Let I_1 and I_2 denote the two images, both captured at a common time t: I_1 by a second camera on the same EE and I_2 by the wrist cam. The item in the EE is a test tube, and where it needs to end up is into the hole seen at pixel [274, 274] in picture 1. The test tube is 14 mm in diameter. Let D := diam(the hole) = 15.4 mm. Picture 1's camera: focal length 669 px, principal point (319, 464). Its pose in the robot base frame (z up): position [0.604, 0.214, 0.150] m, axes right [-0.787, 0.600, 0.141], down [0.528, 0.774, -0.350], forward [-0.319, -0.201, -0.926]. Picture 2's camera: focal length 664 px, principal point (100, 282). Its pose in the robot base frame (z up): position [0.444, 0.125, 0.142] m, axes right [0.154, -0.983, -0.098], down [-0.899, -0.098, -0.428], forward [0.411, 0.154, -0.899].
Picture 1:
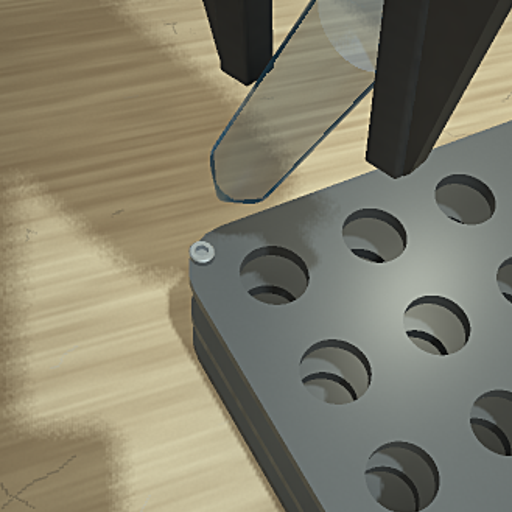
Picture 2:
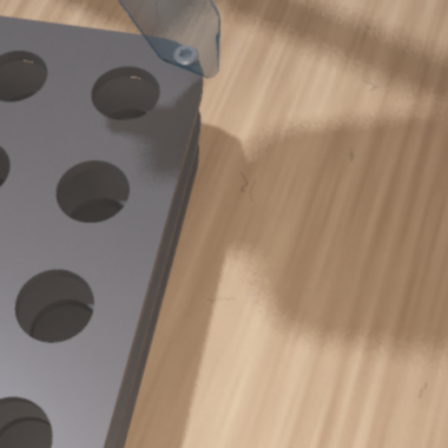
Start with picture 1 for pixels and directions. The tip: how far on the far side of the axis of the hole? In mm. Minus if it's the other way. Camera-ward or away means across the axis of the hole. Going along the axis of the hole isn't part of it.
14.1

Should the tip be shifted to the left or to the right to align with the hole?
Right

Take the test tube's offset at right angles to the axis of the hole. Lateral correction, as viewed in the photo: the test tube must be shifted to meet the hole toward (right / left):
Right

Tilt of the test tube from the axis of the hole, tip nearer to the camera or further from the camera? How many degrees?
17.1 degrees further

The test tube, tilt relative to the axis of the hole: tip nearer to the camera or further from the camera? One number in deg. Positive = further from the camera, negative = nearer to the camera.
17.1

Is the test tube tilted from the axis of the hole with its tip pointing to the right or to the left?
Left

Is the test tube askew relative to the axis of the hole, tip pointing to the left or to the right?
Left

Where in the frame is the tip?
(223, 193)

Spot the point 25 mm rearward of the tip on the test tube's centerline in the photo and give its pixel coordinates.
(267, 138)

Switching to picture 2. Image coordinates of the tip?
(211, 71)

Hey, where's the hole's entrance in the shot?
(125, 92)

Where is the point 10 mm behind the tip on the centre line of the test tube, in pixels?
(191, 40)

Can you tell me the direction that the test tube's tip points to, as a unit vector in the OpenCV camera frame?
[0.52, 0.35, 0.78]

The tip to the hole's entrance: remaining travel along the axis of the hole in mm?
7.2 mm

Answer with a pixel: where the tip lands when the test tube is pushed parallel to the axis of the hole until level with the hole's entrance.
(209, 94)

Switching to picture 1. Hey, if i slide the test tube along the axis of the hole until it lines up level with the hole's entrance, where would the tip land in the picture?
(223, 217)
